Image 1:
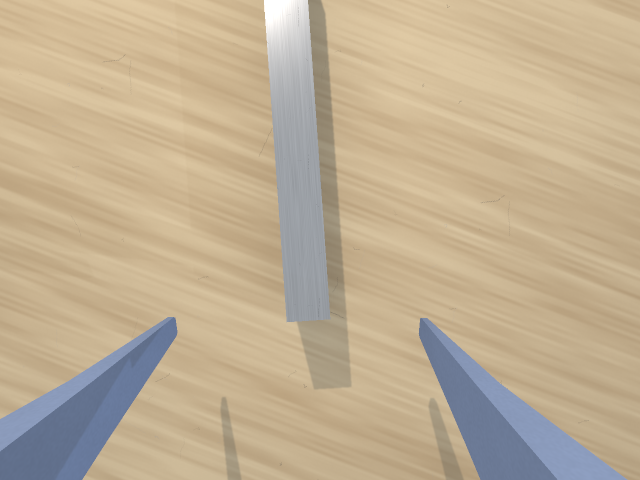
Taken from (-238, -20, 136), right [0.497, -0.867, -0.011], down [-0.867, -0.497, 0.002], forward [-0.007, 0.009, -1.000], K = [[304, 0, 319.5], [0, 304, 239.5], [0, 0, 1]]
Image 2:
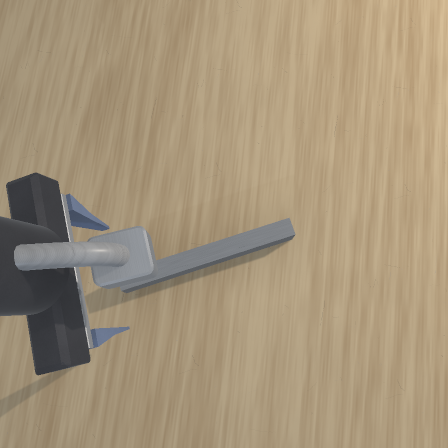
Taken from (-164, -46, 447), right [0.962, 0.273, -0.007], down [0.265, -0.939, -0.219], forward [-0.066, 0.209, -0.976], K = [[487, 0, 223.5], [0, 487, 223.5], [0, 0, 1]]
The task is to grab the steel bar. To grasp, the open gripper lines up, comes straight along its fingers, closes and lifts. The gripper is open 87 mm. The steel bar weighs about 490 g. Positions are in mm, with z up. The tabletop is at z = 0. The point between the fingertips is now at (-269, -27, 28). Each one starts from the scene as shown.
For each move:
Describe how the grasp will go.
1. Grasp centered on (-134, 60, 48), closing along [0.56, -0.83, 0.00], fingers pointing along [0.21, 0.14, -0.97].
The fingers miss it, and close on air.
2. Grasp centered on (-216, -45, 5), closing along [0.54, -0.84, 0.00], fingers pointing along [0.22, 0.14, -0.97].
A finger hits the steel bar on the way in.
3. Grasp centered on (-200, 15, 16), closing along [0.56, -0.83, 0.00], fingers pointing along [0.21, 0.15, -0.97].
It's held firmly, and lifts cleanly.
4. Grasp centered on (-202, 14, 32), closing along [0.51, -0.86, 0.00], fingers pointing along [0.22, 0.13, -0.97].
The fingers miss it, and close on air.
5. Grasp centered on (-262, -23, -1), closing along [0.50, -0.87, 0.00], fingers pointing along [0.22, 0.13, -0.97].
A finger hits the table on the way in.
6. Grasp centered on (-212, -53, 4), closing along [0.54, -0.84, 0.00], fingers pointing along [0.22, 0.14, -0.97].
A finger hits the steel bar on the way in.
